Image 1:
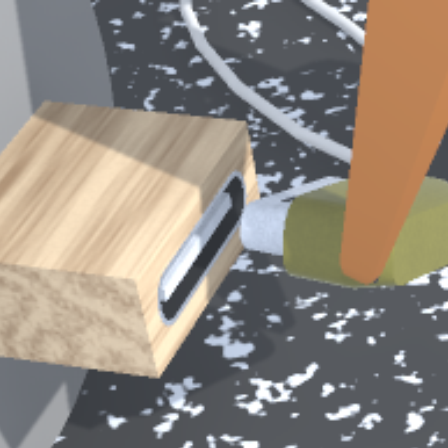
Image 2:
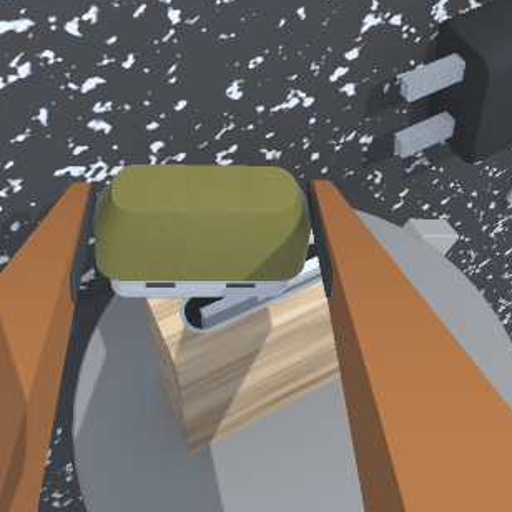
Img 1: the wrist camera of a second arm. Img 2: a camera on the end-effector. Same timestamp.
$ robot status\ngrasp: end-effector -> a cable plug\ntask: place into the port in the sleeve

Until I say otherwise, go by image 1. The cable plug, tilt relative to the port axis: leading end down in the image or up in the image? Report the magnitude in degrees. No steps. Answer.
up, 3.9 degrees

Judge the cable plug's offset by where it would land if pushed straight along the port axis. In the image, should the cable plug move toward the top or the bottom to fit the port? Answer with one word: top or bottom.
bottom

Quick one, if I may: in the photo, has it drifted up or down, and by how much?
Up, 7 mm

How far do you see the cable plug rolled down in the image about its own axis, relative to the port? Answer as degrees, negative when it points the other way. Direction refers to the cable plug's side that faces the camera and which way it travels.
-23.5

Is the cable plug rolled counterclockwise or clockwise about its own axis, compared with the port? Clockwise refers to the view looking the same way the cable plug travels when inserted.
clockwise

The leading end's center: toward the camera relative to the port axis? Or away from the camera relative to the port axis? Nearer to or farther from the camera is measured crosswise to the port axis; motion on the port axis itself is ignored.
away

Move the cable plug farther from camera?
No

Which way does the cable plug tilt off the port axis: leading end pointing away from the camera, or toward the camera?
away

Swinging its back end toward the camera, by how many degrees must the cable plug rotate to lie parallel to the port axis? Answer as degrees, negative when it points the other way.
-4.1
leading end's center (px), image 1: (289, 211)
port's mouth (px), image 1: (203, 246)
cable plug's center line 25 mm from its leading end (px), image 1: (435, 238)
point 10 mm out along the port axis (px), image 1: (263, 253)
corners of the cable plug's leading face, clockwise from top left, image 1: (240, 204), (336, 173), (333, 217), (238, 251)
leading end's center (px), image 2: (200, 280)
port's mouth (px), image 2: (262, 283)
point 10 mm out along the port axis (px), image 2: (263, 254)
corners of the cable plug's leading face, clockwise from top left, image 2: (113, 263), (285, 264), (288, 297), (109, 297)
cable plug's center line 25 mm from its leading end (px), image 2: (205, 188)
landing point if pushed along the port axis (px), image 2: (202, 307)
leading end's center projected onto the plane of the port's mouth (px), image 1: (235, 205)

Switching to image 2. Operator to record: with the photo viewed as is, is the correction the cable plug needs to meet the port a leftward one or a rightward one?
Rightward

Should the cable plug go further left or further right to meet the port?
right
